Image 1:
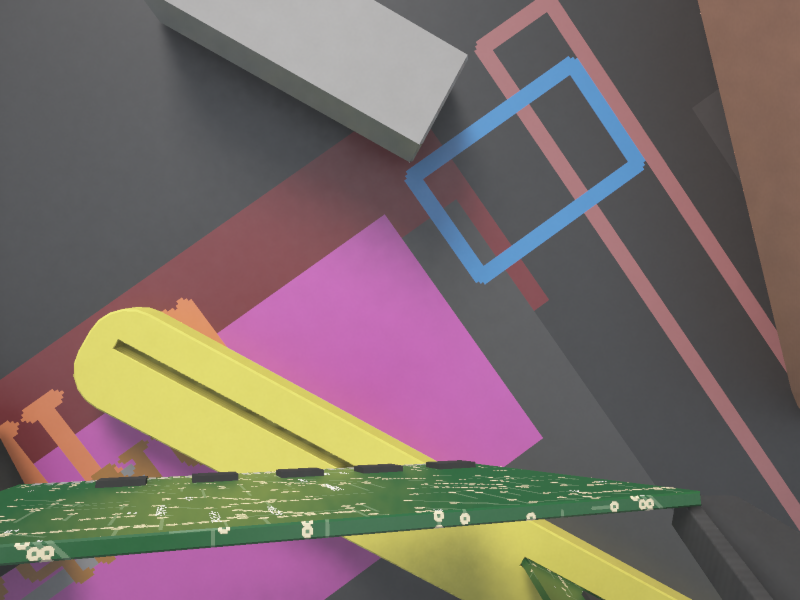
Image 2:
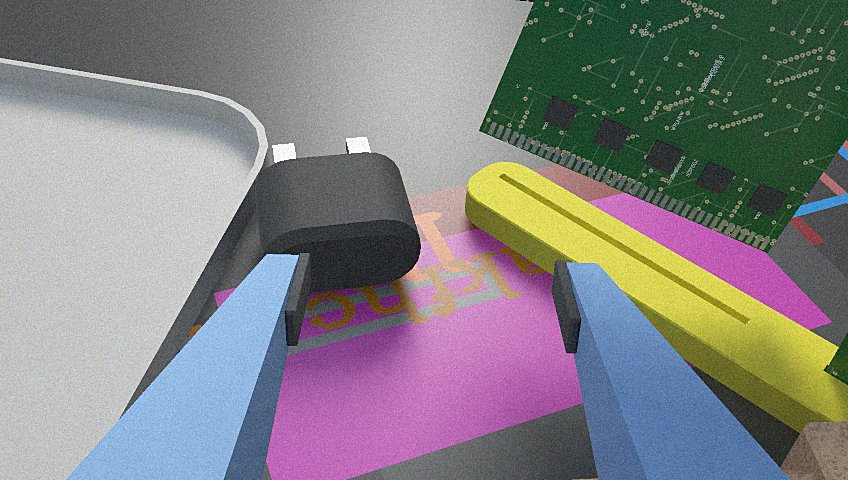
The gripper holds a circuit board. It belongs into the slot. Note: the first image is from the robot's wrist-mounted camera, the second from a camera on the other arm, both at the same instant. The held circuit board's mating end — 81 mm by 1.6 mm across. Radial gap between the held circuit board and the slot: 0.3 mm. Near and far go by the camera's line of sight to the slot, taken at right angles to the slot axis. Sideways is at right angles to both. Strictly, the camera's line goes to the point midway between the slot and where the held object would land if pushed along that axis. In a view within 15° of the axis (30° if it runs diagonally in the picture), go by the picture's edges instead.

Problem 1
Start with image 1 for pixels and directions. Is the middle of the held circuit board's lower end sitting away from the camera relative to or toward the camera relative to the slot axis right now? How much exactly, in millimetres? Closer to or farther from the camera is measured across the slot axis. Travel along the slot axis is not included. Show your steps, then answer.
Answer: Image 1: leading end at (263, 476), slot at (283, 434)
Image 2: leading end at (622, 191), slot at (614, 242)
Let g be the gap along the axis, d the offset away from image 1's camera, and s the offset to the right in image 1
s ≈ -0.5 mm
In image 1 it looks 8.5 mm out along the axis: 0.25 g + 0.97 d + 0.01 s = 8.5
In image 2 it looks 13.5 mm out along the axis: 0.75 g - 0.63 d - 0.2 s = 13.5
Solving: g = 20.7 mm, d = 3.4 mm
Final answer: 3.4 mm away
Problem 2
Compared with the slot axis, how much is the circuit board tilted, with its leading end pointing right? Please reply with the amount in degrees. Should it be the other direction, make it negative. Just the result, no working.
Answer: -8
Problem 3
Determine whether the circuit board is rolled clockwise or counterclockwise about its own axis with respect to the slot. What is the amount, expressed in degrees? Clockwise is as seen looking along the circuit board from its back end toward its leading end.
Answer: 29 deg counterclockwise
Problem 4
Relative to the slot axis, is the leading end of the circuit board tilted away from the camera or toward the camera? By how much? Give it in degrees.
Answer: 17 deg away
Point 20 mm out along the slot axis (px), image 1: (273, 459)
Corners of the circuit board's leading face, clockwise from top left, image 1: (32, 483), (452, 462), (453, 470), (31, 493)
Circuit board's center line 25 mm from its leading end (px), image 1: (283, 487)
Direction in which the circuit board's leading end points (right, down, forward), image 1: [-0.32, 0.18, 0.93]
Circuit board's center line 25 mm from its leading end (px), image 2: (669, 107)
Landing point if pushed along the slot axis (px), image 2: (607, 248)
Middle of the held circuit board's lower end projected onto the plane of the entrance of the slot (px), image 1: (275, 447)
